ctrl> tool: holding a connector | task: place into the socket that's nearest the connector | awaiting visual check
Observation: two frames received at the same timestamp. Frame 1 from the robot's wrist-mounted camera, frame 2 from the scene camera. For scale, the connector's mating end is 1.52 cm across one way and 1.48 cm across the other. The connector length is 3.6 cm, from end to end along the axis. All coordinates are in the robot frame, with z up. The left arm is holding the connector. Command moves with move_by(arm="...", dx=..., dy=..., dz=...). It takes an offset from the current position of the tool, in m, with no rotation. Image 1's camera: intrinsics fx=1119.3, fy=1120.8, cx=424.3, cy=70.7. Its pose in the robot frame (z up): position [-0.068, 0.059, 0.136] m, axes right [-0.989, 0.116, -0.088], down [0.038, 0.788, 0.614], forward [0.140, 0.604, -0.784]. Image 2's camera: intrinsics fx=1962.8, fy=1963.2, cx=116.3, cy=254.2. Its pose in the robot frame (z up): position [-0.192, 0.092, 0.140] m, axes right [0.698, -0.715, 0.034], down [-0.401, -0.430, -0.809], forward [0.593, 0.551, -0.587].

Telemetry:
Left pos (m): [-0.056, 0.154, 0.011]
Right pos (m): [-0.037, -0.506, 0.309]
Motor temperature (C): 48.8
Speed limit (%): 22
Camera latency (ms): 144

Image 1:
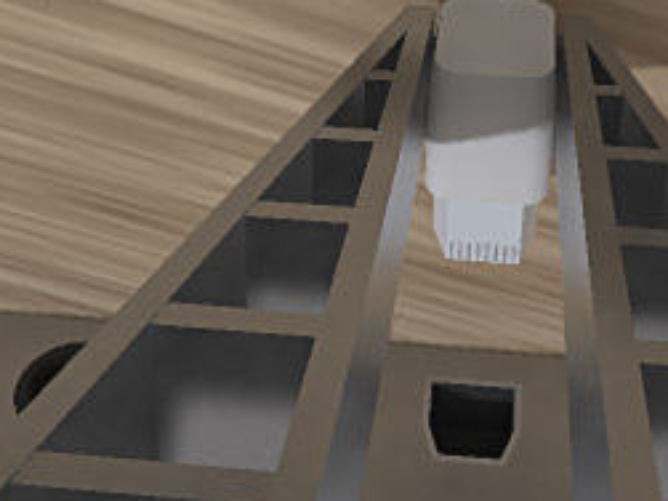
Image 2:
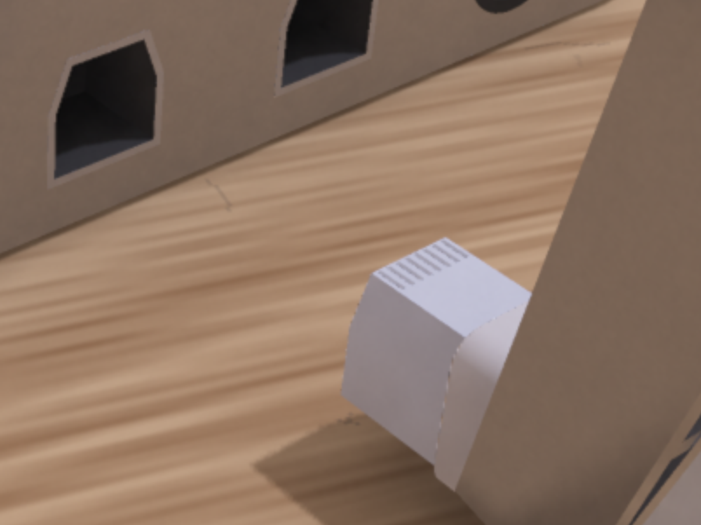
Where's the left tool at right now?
[-0.056, 0.154, 0.011]

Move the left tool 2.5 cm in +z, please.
move_by(arm="left", dx=0.000, dy=0.000, dz=0.025)
